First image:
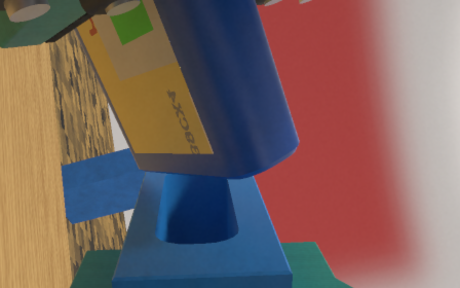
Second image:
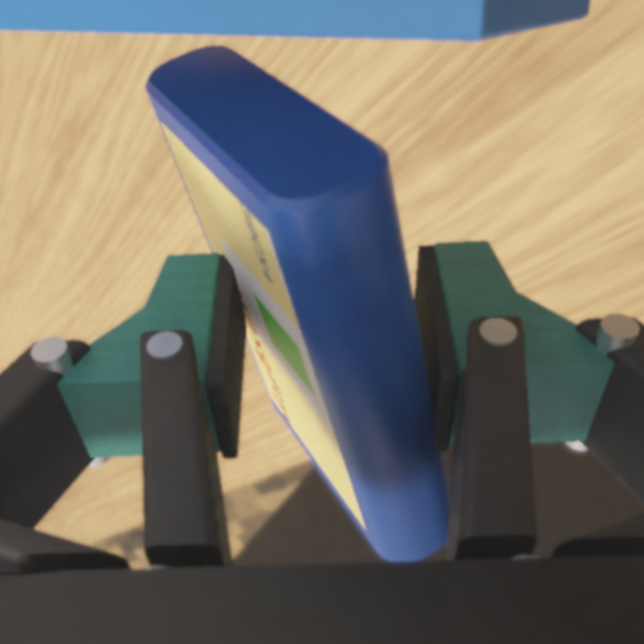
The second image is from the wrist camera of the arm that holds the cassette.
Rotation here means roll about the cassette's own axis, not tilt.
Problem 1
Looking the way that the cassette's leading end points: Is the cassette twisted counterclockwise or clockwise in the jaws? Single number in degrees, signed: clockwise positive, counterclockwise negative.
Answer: 27.5
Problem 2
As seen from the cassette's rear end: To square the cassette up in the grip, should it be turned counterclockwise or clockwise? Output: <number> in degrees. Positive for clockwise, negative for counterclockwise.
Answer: -27.5
